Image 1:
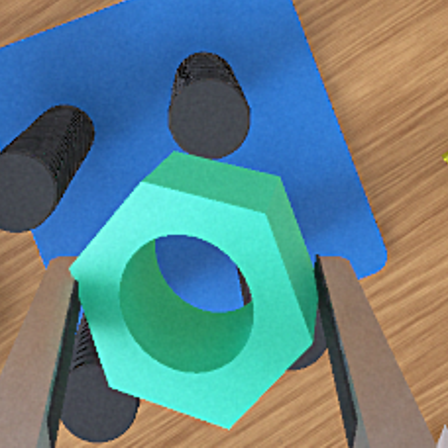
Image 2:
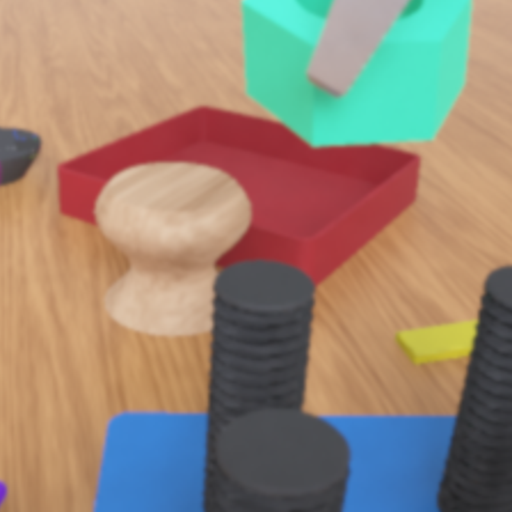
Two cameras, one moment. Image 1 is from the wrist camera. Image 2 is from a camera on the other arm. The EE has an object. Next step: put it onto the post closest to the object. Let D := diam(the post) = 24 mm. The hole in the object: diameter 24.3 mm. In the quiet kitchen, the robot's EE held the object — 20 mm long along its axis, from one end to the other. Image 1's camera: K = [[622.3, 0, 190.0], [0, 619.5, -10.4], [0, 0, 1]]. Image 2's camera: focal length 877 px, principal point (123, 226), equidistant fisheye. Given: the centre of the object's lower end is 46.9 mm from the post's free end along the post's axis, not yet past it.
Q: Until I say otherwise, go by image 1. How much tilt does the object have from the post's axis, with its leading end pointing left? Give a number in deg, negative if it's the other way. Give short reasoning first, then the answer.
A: Leading end at (211, 253)
20 mm back along its center line: (185, 302)
If it were straight, that would be at (215, 303)
The difference has a component of 30.1 px left
At about 5.75 px/mm, that's 30.1 / 5.75 = 5.2 mm
Its back end leans asin(5.2 / 20) = 15° that way, so its leading end points right
=> -15
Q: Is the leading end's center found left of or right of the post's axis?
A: Left
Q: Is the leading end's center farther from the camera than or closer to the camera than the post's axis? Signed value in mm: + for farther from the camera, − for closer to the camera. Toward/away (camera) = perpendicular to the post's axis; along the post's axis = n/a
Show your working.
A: Image 1: leading end at (211, 253), post at (209, 119)
Image 2: leading end at (357, 89), post at (264, 281)
Let g be the gap along the axis, d the offset away from image 1's camera, and s the offset to the right in image 1
s ≈ -2.9 mm
In image 1 it looks 26.7 mm out along the axis: 0.22 g + 0.98 d + 0.04 s = 26.7
In image 2 it looks 38.7 mm out along the axis: 0.88 g - 0.08 d + 0.46 s = 38.7
Solving: g = 47.0 mm, d = 16.8 mm
=> 16.8
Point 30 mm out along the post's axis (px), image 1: (213, 148)
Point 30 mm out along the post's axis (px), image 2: (272, 155)
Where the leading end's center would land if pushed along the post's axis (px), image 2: (337, 298)
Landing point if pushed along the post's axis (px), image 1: (205, 180)
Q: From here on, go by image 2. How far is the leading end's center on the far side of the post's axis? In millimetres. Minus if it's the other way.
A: -4.9
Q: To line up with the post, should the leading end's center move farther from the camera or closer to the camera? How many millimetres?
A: Farther, 4.9 mm
